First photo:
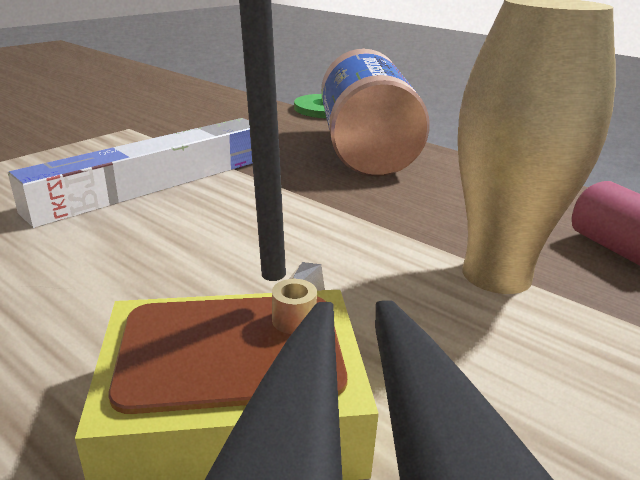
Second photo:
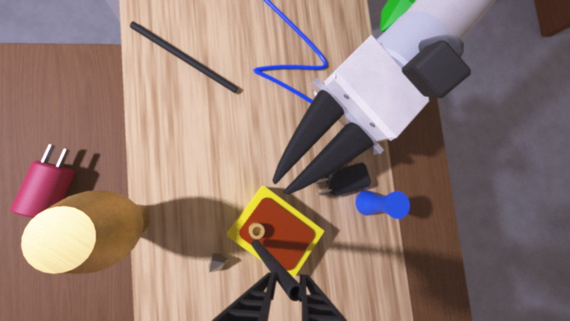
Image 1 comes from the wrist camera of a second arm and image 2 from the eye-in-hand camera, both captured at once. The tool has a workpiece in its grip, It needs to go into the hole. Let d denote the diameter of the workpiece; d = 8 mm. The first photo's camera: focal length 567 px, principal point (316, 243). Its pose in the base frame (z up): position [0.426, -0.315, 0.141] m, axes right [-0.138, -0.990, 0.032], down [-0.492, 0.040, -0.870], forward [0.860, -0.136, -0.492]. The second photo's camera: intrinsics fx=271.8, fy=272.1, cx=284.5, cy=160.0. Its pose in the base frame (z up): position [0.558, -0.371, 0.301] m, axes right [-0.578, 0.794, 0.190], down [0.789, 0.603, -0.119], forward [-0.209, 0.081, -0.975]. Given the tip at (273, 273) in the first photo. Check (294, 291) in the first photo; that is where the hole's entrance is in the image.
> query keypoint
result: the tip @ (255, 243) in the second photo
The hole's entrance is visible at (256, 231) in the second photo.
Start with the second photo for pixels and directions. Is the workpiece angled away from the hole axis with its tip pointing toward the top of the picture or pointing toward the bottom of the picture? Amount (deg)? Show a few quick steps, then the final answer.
Tip at (255, 243)
50 mm back along its center line: (265, 255)
If it were straight, that would be at (261, 255)
The difference has a component of 0.1 px toward the bottom of the picture
At about 1.39 px/mm, that's 0.1 / 1.39 = 0.1 mm
Its tail end leans asin(0.1 / 50) = 0° that way
Answer: 0°

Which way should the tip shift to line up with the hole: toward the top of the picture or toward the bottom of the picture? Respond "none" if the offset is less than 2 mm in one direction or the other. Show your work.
Tip at (255, 243), hole at (256, 231)
Gap along the axis ≈ 0.4 mm
Pushed straight in, it lands at (255, 243)
Its miss has a component of 12.5 px toward the bottom of the picture
Scale that way ≈ 1.1 px/mm
Offset = 12.5 / 1.1 = 11.4 mm
Answer: up

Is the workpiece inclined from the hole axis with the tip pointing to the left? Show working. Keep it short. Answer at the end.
Tip at (255, 243)
50 mm back along its center line: (265, 255)
If it were straight, that would be at (261, 255)
The difference has a component of 4.3 px to the right
At about 1.33 px/mm, that's 4.3 / 1.33 = 3.2 mm
Its tail end leans asin(3.2 / 50) = 4° that way, so its tip points to the left
Answer: yes
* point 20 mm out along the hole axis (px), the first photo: (295, 234)
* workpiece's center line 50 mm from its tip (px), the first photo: (263, 126)
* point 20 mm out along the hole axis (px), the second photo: (259, 234)
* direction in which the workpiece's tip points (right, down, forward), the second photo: [-0.25, 0.12, 0.96]
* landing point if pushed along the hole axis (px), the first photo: (273, 275)

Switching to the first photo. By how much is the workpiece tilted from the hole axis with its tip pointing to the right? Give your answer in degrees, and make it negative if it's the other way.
+3

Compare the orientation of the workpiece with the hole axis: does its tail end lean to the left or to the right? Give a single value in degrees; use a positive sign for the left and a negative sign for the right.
+3
